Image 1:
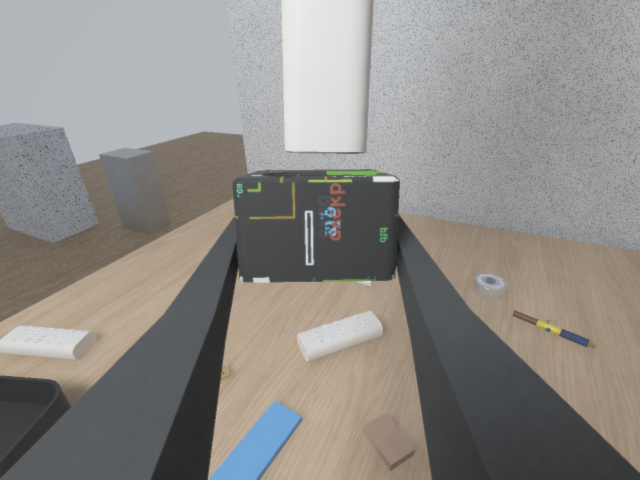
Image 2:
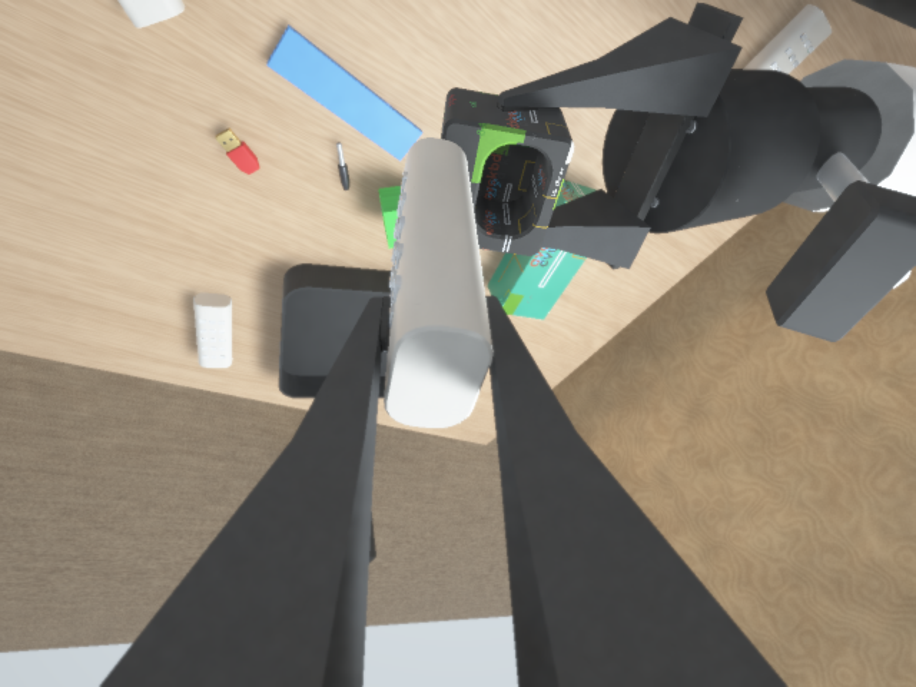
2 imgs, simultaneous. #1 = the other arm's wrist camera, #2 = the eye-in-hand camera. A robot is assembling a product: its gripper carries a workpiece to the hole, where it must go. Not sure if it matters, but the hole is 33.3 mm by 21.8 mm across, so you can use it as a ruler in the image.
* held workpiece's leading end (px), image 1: (325, 152)
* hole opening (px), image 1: (320, 173)
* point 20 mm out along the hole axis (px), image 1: (319, 103)
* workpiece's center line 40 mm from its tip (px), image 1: (327, 31)
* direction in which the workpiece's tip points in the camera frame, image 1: [-0.01, 0.95, 0.31]
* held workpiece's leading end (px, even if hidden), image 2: (432, 185)
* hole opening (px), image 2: (510, 194)
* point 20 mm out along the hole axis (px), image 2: (514, 226)
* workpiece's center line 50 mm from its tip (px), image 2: (433, 280)
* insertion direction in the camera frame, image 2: [0.01, -0.71, 0.70]
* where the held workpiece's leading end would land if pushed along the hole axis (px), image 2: (433, 175)
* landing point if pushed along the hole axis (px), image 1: (325, 169)
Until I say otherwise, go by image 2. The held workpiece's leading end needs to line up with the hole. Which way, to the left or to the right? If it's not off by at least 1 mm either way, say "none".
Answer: right
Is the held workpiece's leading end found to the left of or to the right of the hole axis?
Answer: left
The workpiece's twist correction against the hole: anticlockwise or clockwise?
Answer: The twist correction is anticlockwise.
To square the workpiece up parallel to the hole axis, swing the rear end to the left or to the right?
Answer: left
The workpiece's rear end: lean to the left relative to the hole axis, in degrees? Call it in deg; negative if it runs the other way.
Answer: -3
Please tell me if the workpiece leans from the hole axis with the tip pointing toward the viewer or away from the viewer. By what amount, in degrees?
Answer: 0°
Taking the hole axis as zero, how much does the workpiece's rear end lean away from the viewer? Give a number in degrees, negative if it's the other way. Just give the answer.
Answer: 0
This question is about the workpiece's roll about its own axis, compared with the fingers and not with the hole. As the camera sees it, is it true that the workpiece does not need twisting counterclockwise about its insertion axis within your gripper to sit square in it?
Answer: No
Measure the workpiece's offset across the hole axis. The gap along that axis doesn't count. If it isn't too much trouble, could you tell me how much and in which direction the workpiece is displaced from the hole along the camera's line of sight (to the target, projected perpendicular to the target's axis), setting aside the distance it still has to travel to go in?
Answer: 7.5 mm toward the camera
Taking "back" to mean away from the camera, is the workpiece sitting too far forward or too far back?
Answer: too far forward
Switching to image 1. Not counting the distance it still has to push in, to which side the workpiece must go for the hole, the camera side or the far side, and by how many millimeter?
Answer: To the camera side, 26.8 mm.
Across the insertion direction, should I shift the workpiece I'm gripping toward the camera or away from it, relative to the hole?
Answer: I should shift it toward the camera.
